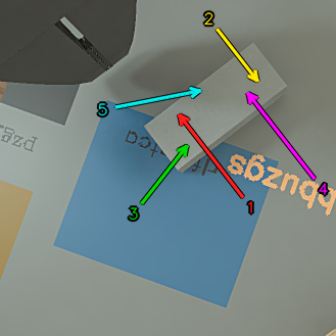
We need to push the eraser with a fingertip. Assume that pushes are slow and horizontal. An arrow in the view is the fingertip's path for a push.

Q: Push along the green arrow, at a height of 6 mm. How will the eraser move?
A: It slides along with almost no turn.

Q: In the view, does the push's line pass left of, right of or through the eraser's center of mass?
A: Through it

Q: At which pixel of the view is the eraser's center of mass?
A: (216, 109)

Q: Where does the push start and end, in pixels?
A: From (142, 202) to (186, 146)
